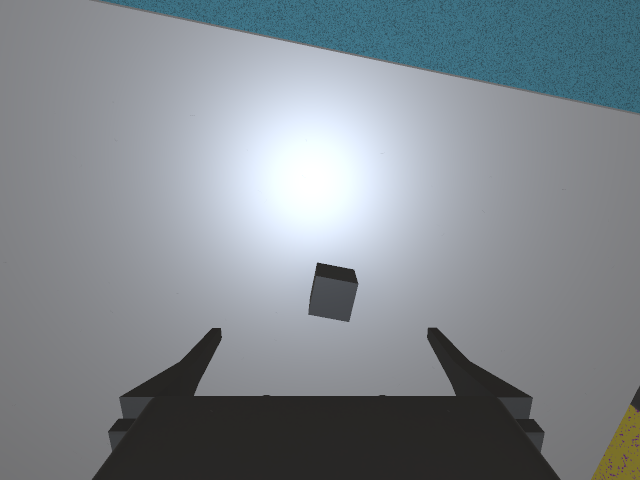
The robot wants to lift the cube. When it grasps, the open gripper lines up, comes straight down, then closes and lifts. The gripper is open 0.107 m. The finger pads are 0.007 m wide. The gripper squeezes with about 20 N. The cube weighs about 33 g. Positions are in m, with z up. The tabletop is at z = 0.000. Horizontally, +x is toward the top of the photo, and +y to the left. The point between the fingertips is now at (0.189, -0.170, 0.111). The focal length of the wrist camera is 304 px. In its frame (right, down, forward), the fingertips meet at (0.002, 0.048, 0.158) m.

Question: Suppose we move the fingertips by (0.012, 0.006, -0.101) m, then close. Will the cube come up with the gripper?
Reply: No.
